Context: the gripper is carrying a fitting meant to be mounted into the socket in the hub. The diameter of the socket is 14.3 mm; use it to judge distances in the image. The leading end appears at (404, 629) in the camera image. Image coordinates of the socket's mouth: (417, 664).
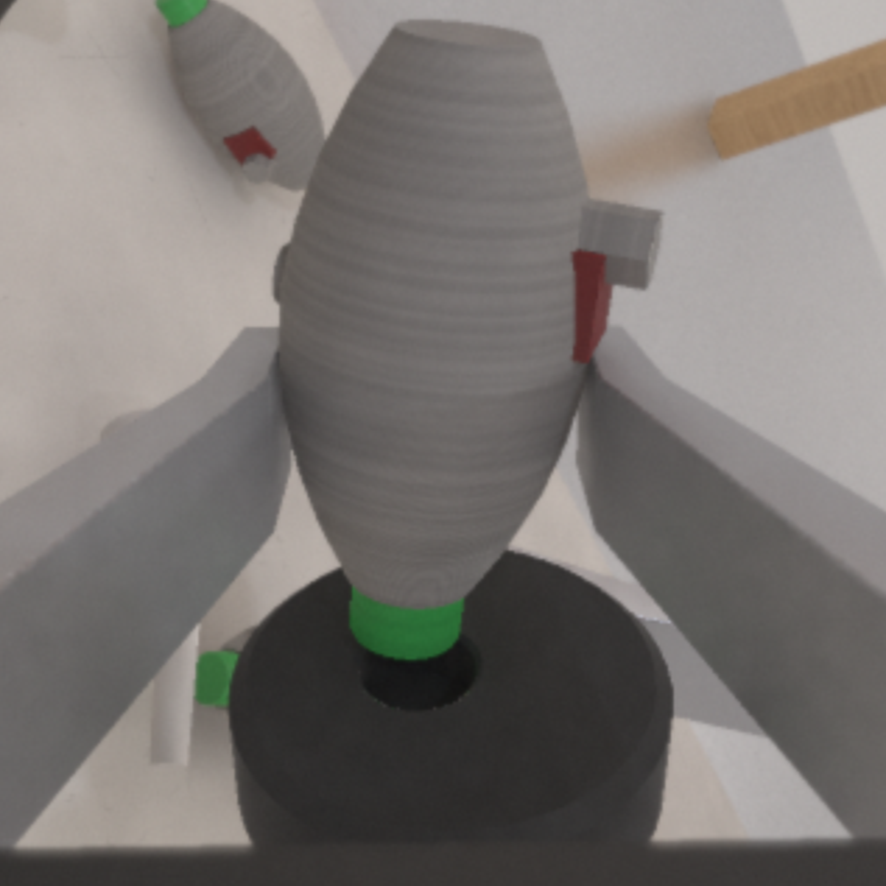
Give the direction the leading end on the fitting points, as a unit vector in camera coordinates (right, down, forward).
[-0.11, 0.92, 0.39]

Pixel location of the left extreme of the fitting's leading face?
(352, 626)

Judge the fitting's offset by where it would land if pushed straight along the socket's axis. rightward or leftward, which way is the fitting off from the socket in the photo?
leftward

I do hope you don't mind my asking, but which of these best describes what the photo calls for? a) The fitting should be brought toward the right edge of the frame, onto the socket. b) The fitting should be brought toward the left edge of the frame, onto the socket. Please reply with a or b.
a

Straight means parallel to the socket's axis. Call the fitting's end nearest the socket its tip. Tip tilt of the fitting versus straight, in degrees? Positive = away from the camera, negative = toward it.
-9°

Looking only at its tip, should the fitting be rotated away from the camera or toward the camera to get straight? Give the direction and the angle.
Away from the camera, 9°

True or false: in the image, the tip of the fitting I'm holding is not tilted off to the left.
False

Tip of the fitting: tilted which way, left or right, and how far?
6° to the left

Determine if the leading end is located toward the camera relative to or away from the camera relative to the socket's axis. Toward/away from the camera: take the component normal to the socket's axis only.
away

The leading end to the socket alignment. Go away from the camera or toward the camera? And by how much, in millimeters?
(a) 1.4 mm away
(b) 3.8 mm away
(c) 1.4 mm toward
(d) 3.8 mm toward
d

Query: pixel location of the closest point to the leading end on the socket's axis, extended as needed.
(417, 650)

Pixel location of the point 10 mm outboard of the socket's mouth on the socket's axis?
(416, 600)

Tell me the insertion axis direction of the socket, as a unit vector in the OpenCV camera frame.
[-0.01, 0.85, 0.53]

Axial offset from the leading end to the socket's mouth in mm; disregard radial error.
2.2 mm

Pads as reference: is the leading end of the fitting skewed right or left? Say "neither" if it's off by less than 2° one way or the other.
left

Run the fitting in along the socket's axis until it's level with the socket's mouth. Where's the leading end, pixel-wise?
(404, 643)
